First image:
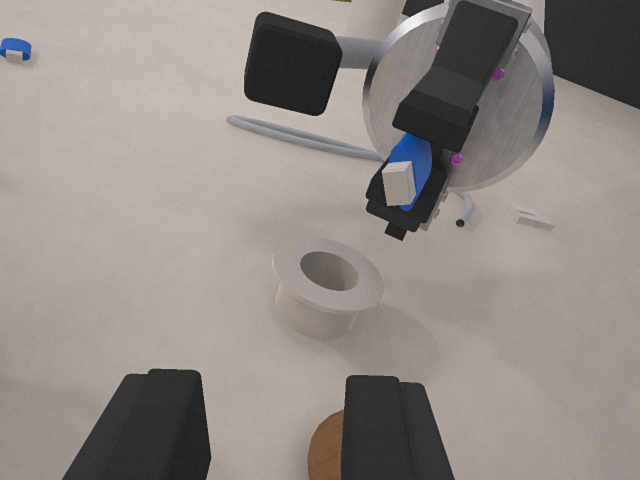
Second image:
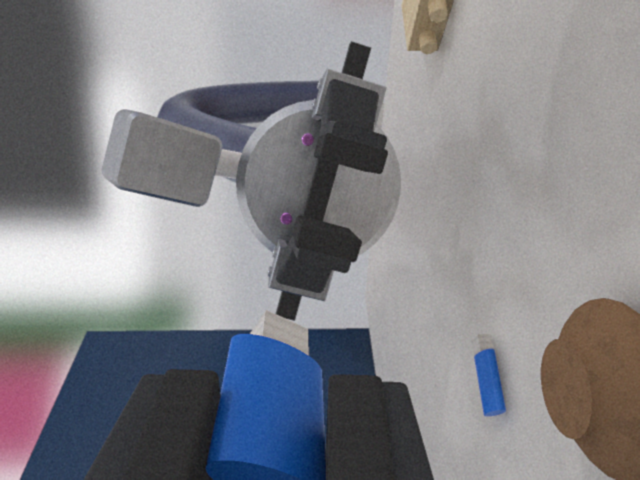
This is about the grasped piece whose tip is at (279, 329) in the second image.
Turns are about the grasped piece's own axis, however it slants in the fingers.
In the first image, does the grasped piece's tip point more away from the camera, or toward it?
Toward
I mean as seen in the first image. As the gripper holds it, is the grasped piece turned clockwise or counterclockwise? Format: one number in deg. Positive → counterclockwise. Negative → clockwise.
29
